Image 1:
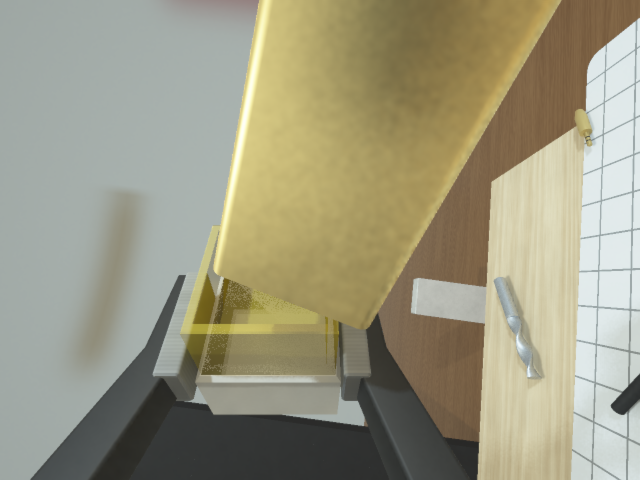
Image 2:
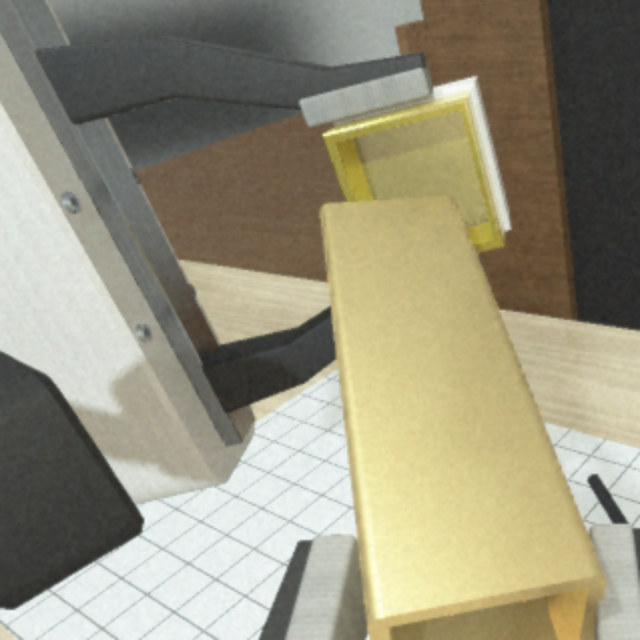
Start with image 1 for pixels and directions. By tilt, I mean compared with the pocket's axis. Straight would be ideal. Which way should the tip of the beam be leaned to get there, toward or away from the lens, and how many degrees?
Away from the lens, 7°
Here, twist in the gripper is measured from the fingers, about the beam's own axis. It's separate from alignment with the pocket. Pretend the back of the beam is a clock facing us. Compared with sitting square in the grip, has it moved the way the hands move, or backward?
It has moved the way the hands move, 6°.
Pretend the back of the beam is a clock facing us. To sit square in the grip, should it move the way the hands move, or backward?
It should move backward, 6°.
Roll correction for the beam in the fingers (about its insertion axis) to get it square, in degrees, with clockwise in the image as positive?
-6°
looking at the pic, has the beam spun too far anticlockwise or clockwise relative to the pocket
clockwise
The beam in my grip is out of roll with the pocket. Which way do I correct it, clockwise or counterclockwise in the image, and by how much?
Counterclockwise, by 14°.
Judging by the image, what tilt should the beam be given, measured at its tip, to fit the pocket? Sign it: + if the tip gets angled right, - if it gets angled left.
18°
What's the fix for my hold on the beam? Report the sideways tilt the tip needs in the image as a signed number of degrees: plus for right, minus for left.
18°
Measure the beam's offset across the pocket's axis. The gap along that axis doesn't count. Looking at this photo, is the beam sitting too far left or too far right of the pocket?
It's sitting too far right.
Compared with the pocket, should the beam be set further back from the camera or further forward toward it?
Further back
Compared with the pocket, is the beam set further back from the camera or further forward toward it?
Further forward
